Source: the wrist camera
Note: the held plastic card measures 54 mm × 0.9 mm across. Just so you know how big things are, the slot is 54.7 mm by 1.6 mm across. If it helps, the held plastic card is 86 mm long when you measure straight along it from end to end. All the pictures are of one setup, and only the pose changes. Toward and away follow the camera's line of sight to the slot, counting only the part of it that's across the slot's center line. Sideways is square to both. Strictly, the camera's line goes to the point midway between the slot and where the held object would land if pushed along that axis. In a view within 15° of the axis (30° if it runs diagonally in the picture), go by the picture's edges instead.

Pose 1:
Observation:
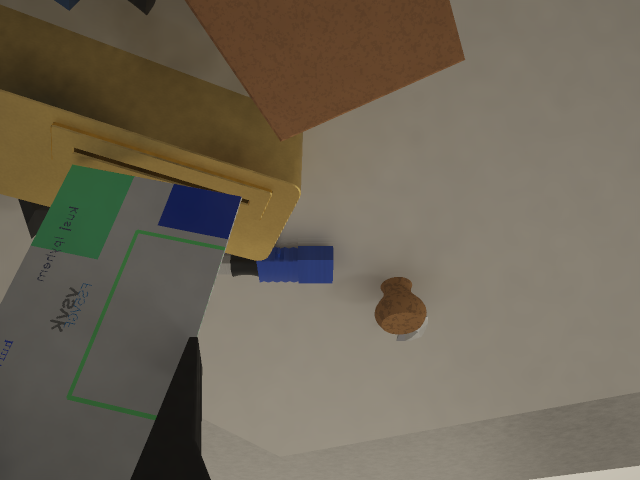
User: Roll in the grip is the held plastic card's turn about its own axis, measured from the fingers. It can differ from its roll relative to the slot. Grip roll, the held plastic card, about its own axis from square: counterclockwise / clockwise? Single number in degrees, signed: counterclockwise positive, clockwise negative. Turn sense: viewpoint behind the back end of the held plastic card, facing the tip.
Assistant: 0
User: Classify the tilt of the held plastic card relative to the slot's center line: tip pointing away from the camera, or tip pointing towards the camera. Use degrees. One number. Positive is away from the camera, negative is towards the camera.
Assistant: -22
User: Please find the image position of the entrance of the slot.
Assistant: (165, 178)
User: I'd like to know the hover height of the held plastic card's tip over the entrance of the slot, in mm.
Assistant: 6

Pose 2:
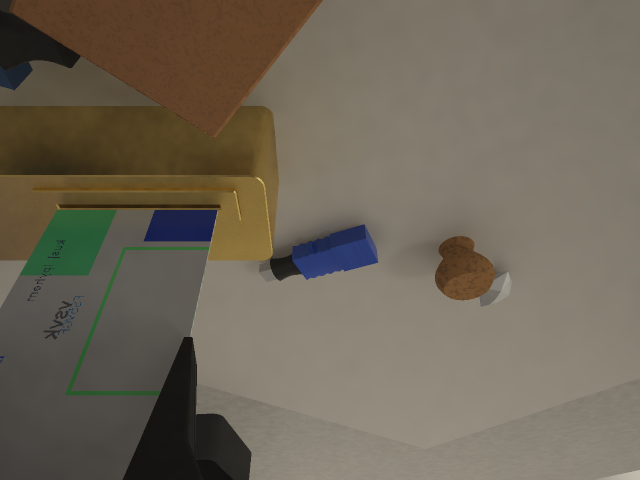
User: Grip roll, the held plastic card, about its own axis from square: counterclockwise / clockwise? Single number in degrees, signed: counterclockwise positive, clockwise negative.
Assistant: 0
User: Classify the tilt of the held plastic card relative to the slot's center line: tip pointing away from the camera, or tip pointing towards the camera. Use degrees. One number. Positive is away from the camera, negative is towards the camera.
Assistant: 0
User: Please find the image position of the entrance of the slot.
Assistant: (139, 207)
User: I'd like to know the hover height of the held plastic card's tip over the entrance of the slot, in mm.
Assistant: 2

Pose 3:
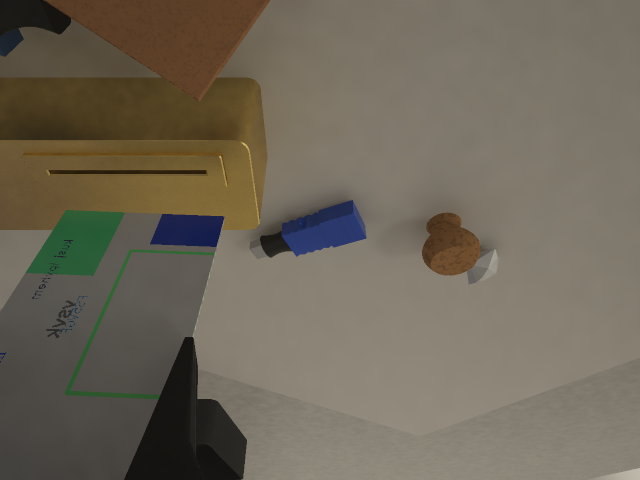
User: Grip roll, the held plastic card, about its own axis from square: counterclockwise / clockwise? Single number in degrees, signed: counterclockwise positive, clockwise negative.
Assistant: -1
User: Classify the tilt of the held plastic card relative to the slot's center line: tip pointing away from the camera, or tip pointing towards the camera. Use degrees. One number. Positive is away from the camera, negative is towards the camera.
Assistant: 0
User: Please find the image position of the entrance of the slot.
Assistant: (127, 172)
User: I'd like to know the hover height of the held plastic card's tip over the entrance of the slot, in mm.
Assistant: 13

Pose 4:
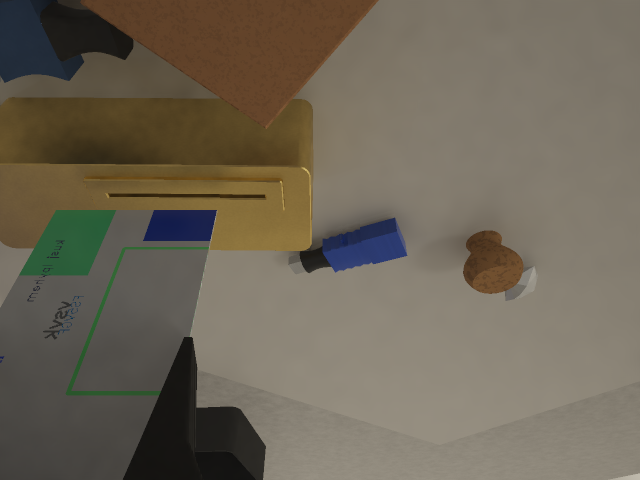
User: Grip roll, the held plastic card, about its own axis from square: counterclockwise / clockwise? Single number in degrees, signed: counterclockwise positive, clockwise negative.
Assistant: 0
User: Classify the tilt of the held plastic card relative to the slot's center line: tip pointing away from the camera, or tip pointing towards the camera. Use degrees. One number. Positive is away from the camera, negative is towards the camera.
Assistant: 0
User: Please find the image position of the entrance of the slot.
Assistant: (186, 196)
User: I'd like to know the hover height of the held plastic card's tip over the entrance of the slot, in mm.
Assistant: 7

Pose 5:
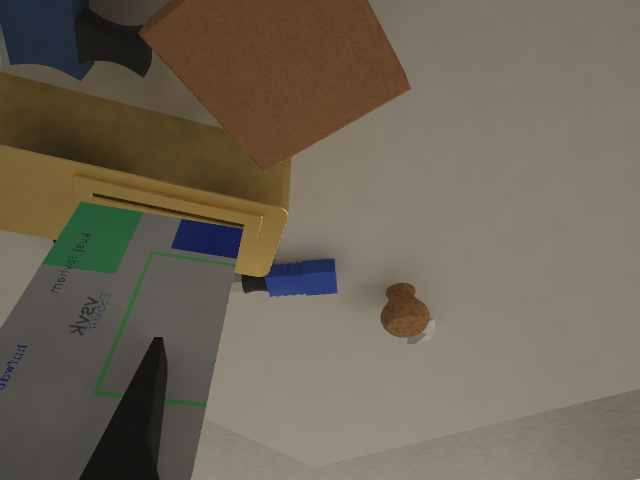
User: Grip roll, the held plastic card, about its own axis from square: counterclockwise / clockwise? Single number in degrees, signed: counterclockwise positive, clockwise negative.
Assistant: -12
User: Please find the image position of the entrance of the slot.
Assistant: (170, 211)
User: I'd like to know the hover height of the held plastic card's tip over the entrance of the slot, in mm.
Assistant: 11

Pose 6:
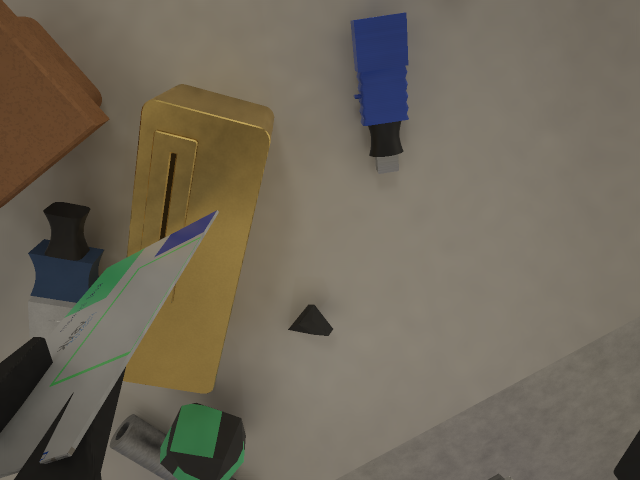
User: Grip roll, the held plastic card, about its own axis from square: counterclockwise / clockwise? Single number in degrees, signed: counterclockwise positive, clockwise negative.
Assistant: +31
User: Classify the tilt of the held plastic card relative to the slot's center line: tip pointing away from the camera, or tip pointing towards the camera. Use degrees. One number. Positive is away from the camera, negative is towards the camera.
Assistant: -11
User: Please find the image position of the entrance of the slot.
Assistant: (163, 225)
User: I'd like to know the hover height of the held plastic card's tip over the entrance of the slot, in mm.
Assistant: 5

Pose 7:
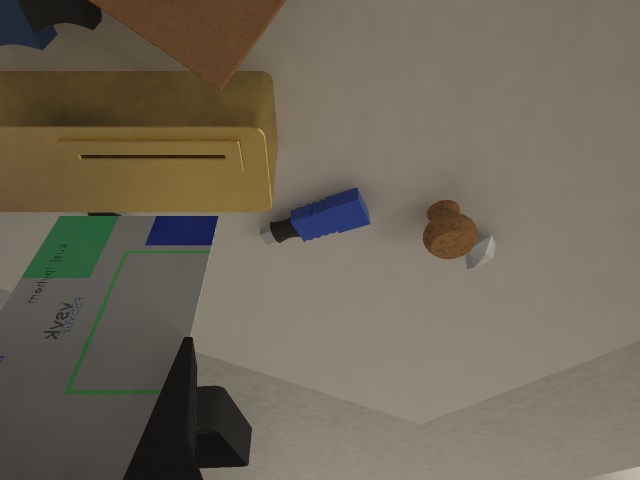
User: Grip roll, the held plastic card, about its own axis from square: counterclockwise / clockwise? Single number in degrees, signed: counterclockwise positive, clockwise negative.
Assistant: 0
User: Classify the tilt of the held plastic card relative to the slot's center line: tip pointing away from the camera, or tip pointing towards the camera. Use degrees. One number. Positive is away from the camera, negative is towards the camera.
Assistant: +3
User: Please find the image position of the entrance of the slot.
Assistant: (152, 157)
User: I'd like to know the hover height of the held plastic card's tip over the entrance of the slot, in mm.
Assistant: 28

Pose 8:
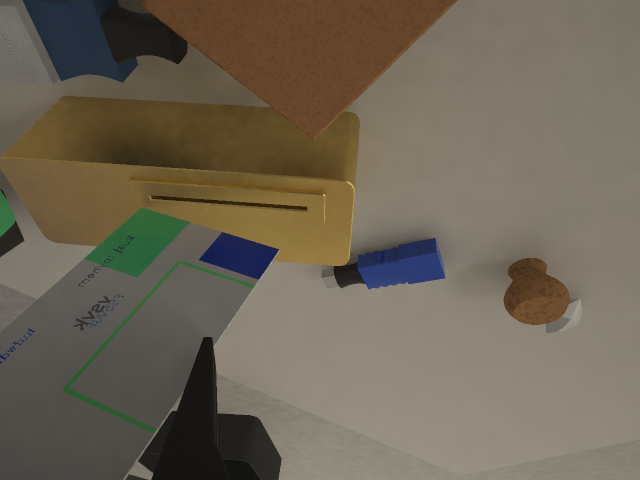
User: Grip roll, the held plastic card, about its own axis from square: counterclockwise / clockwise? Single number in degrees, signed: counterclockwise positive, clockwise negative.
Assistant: -1
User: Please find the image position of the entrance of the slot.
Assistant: (227, 203)
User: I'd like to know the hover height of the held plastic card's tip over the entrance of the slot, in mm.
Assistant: 9
